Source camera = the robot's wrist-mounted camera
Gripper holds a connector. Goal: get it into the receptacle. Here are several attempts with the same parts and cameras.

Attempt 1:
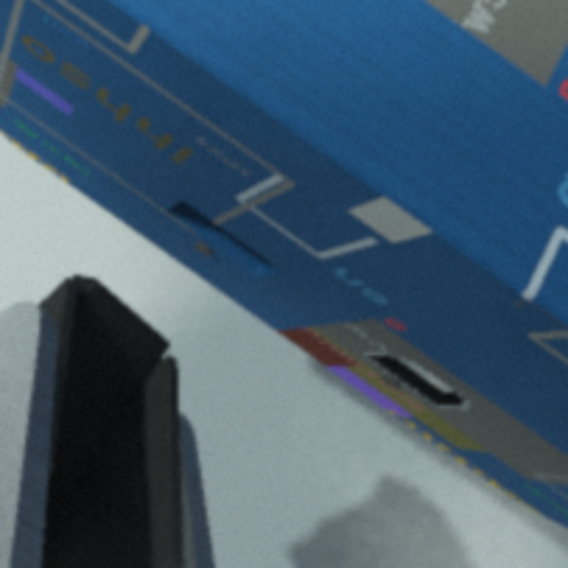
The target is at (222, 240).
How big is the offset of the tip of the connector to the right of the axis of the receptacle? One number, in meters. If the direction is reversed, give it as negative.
-0.0047
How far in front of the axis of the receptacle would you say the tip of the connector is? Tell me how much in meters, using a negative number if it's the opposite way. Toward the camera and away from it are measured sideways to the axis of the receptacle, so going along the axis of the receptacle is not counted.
-0.0093
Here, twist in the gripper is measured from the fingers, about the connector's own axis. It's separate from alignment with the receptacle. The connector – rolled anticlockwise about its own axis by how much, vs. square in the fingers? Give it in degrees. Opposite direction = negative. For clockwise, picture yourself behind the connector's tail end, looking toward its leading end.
0
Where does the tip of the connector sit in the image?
(123, 307)
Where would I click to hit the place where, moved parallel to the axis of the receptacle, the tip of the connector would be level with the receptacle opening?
(170, 233)

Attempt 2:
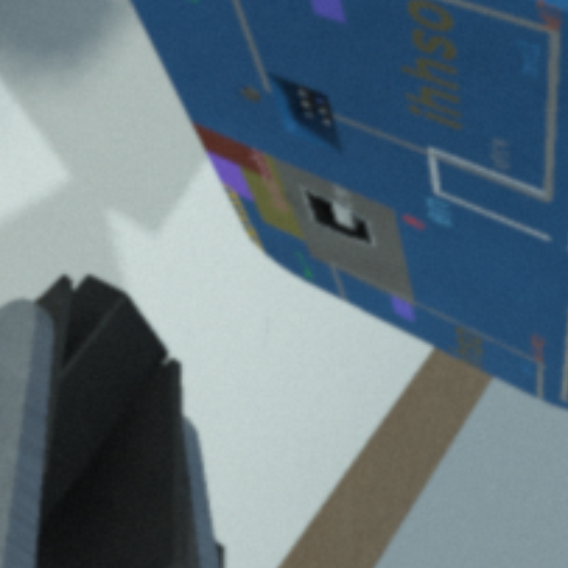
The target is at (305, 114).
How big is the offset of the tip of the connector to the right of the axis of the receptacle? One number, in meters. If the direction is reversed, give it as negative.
-0.0040
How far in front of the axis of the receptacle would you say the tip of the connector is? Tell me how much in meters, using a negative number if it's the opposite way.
-0.0127
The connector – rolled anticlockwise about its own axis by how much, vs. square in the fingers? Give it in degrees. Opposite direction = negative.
-25
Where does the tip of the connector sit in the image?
(130, 313)
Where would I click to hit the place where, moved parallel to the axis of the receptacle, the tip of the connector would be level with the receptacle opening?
(248, 131)

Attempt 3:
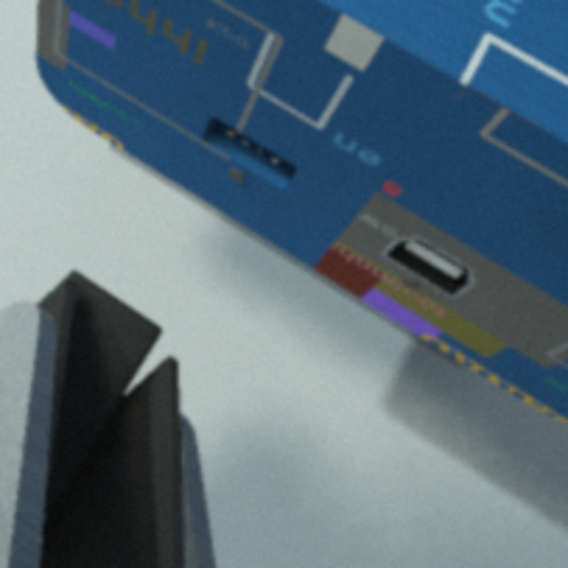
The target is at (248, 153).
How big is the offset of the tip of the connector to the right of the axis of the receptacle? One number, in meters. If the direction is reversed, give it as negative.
-0.0031
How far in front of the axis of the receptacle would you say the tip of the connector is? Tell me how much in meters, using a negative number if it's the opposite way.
+0.0021
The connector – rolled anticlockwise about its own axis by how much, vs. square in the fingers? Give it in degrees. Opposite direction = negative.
+24
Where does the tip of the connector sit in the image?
(117, 302)
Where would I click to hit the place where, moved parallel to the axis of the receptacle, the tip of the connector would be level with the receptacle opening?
(229, 131)

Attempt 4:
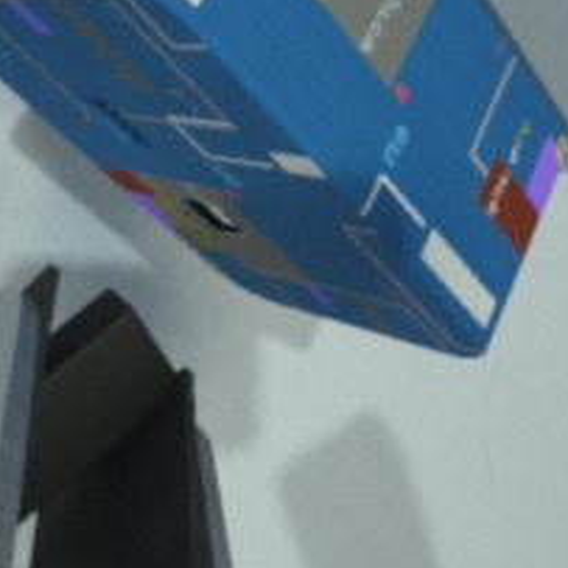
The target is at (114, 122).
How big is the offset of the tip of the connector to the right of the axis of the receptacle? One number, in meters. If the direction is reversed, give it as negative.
+0.0154
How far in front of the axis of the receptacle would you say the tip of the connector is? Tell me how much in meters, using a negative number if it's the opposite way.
+0.0221
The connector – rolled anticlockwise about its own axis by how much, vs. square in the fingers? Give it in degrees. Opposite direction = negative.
-10
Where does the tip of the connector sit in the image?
(146, 334)
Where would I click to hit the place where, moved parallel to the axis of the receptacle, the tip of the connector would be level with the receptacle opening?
(256, 135)

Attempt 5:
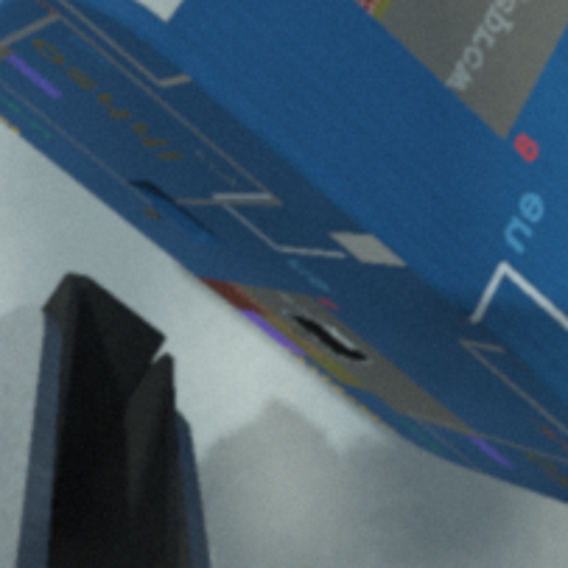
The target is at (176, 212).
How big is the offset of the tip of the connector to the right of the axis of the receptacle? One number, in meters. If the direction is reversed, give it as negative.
+0.0001
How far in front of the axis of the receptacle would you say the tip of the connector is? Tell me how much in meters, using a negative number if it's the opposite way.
0.0000
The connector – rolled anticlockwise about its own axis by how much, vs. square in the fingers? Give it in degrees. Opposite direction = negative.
0
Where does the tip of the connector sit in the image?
(117, 303)
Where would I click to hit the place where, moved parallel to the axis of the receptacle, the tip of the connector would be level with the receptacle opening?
(176, 213)

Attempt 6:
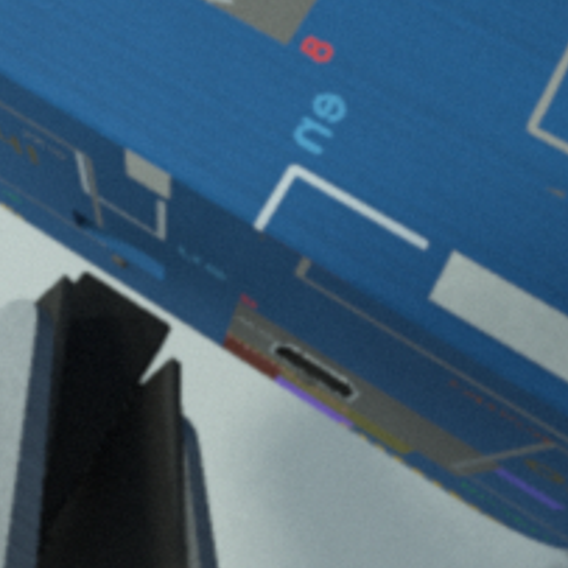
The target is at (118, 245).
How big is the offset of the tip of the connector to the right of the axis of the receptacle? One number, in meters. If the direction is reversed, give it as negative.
+0.0041
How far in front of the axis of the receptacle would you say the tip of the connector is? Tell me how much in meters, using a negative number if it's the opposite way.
-0.0026
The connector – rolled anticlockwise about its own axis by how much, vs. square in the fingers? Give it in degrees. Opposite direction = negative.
+25
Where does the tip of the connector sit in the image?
(123, 309)
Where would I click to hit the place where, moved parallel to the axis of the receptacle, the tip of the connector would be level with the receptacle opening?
(148, 271)

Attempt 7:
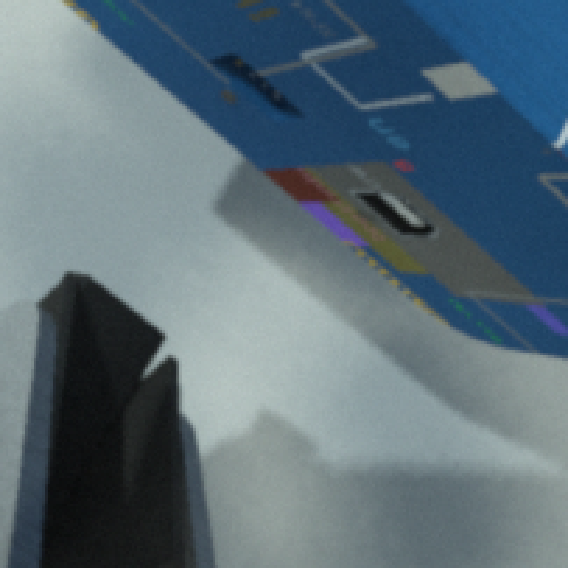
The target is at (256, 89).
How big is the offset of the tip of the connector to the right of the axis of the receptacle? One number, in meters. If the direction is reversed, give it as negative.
0.0000
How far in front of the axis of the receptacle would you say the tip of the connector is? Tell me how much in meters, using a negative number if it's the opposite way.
0.0000
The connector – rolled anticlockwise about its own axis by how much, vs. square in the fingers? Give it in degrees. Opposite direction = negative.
0
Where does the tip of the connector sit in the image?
(117, 302)
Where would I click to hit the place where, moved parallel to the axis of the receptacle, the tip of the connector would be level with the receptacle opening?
(256, 89)

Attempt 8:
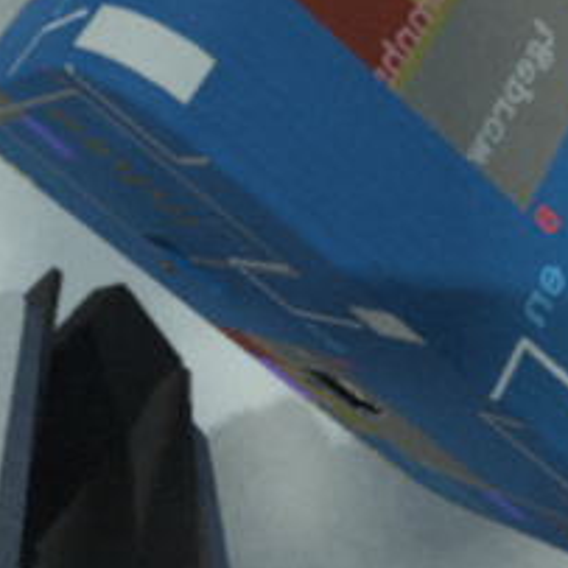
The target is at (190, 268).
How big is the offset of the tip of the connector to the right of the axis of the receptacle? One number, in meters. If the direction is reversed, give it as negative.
-0.0013
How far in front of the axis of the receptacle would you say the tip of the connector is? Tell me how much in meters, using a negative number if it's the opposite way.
-0.0030
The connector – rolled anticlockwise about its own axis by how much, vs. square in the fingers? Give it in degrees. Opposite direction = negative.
-2
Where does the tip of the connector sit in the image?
(139, 324)
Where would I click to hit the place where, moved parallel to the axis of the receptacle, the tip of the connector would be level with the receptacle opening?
(177, 265)
